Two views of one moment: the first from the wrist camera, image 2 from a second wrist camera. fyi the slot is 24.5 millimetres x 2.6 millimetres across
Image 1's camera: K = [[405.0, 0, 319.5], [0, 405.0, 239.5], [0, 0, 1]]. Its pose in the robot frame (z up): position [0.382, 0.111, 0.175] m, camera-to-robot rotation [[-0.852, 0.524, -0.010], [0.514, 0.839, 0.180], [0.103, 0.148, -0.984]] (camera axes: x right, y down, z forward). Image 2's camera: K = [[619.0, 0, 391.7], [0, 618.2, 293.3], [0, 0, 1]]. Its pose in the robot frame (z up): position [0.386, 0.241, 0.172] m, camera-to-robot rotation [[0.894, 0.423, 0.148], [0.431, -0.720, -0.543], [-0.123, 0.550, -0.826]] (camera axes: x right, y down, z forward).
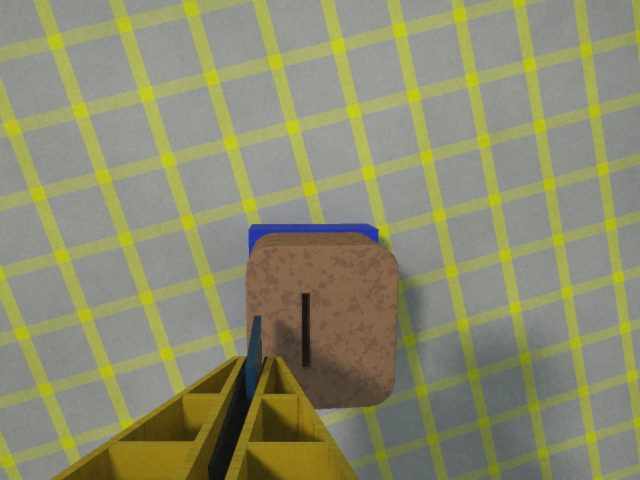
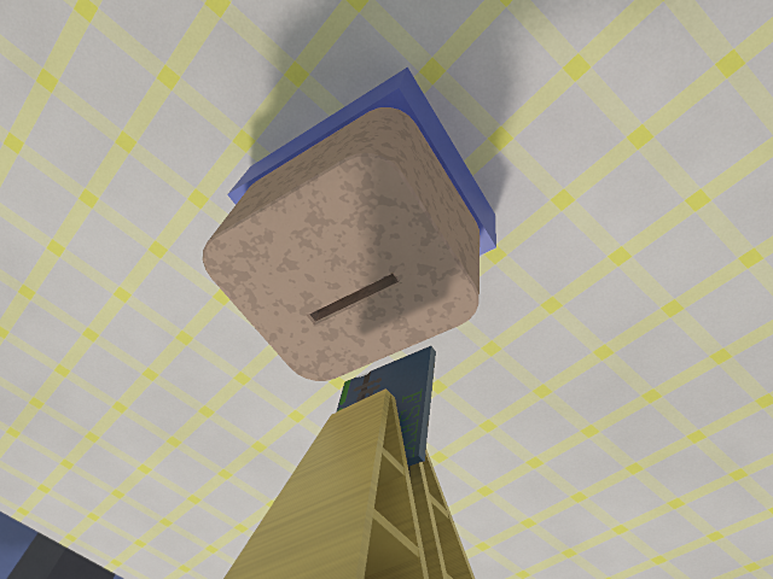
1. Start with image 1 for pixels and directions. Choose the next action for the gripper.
Shift the gripped memory card 15 mm right and 2 mm towards the camera. Then slide it straight in.
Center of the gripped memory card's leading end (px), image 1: [258, 355]
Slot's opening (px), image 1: [306, 331]
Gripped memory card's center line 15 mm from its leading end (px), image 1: [255, 380]
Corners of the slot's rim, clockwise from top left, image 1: [302, 294], [310, 293], [310, 367], [302, 367]
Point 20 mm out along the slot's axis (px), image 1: [311, 359]
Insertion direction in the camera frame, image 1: [-0.10, -0.15, 0.98]
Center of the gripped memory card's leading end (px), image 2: [389, 366]
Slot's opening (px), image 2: [352, 299]
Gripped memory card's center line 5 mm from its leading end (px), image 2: [386, 381]
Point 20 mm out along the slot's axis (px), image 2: [335, 352]
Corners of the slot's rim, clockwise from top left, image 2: [308, 315], [392, 274], [398, 283], [314, 322]
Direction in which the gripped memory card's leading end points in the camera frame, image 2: [0.12, -0.55, 0.83]
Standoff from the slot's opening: 10 mm
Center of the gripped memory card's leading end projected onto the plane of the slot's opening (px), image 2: [394, 339]
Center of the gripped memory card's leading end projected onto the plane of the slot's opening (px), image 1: [260, 340]
